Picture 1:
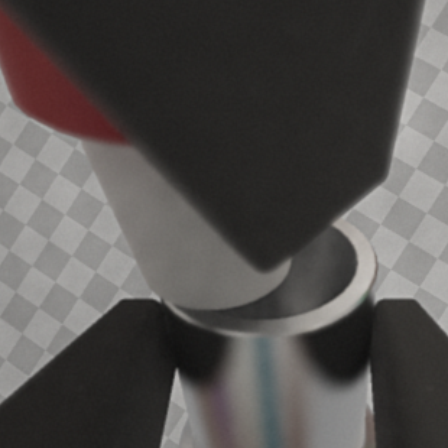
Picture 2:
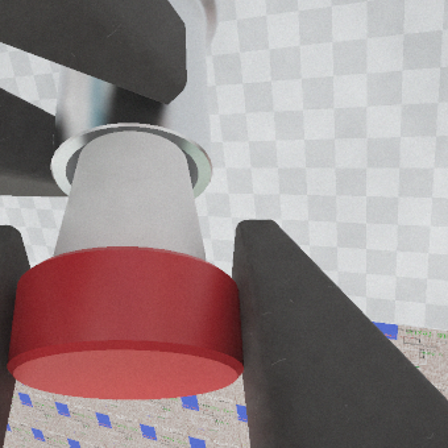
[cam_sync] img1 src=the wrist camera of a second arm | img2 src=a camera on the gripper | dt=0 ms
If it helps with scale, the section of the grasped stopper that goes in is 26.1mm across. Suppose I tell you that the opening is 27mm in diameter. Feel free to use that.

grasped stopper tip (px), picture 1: (217, 261)
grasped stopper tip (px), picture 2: (133, 165)
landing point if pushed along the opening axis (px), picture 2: (133, 154)
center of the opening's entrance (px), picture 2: (132, 176)
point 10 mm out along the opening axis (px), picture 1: (263, 200)
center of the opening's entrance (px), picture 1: (267, 259)

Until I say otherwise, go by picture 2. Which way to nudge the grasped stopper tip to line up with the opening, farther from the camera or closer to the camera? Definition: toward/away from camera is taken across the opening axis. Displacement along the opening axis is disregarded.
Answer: farther

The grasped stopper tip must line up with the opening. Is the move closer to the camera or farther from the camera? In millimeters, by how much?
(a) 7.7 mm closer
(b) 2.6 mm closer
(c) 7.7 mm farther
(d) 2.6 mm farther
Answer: c
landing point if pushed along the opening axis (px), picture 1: (219, 275)
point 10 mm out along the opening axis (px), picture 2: (131, 219)
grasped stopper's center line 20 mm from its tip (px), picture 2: (130, 261)
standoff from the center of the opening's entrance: 2.6 mm
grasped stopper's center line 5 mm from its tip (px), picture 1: (213, 231)
